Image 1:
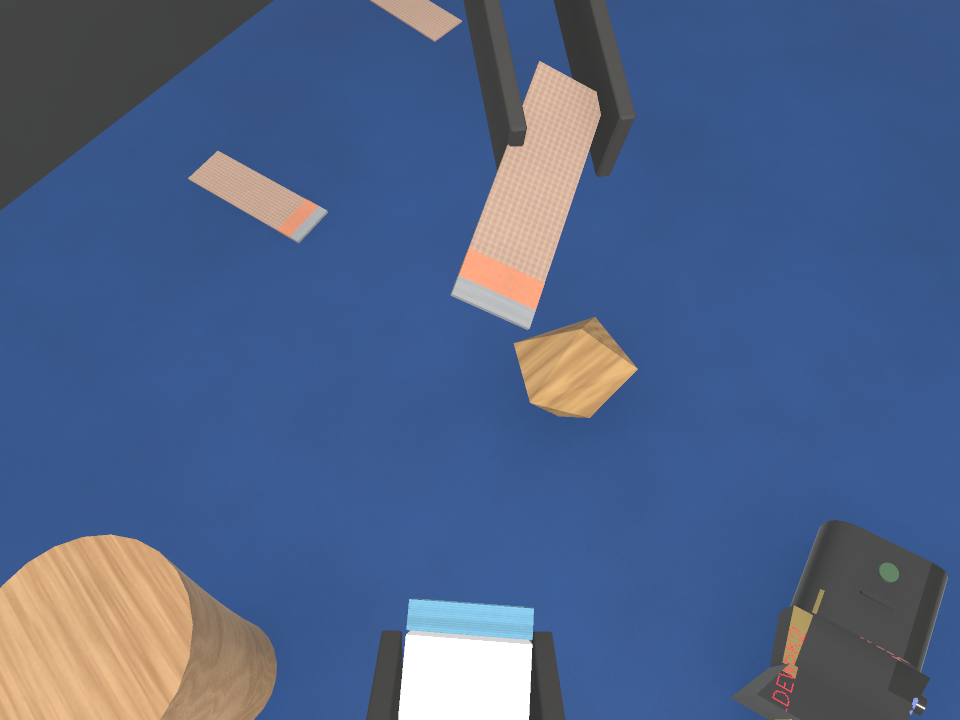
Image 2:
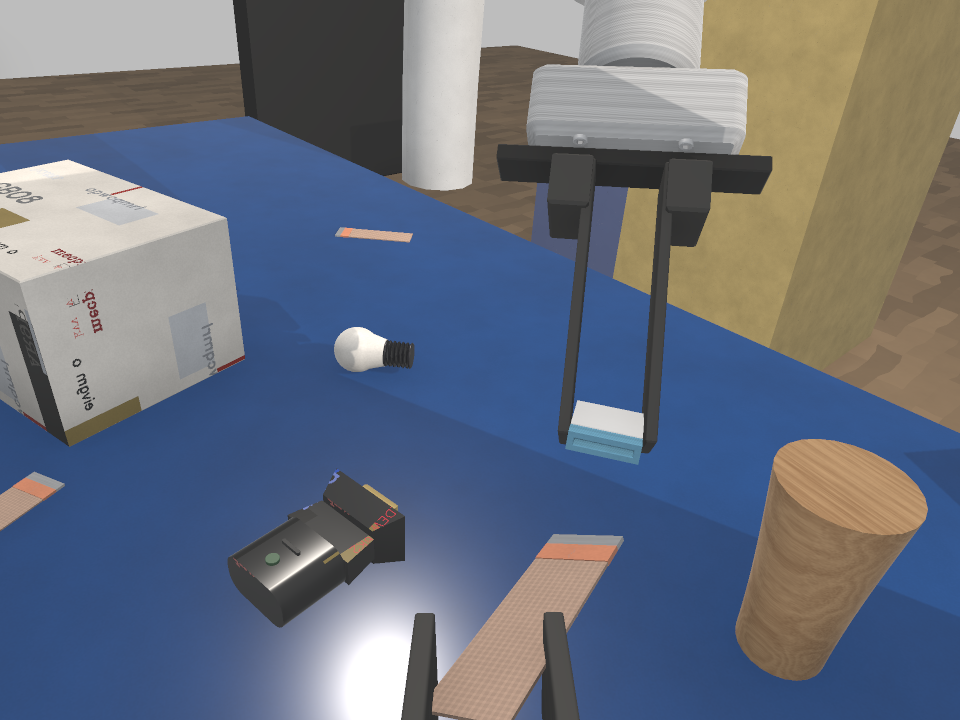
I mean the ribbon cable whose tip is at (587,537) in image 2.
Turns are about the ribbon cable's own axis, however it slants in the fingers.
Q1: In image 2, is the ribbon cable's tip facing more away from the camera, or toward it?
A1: away
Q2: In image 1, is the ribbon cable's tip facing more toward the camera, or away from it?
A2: toward
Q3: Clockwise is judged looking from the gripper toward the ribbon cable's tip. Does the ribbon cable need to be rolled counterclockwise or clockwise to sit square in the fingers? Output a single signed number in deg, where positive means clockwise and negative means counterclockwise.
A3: 15
